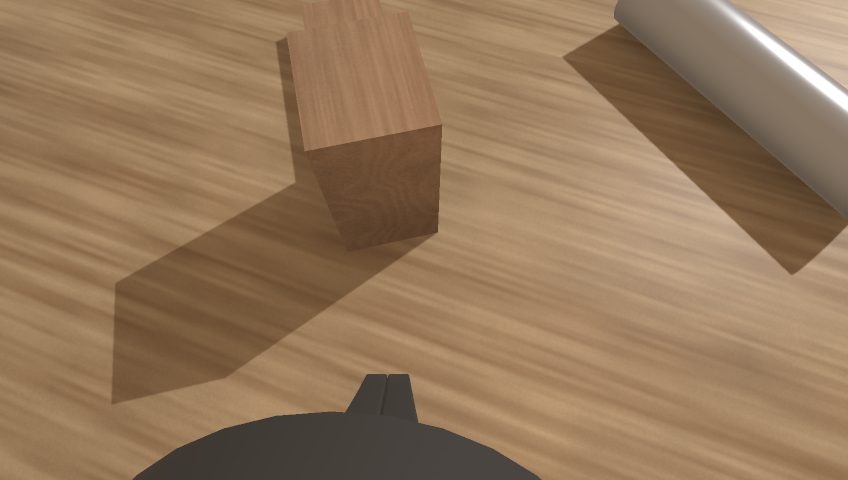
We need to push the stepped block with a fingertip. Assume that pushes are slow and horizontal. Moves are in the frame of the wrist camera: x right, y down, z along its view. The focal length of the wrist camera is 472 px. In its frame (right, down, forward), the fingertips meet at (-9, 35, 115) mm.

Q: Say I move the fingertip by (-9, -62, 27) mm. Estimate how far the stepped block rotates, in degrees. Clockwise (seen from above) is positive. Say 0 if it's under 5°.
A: 0

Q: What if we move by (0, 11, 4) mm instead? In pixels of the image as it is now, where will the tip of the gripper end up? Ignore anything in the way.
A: (389, 418)

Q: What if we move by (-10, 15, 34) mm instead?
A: (364, 396)
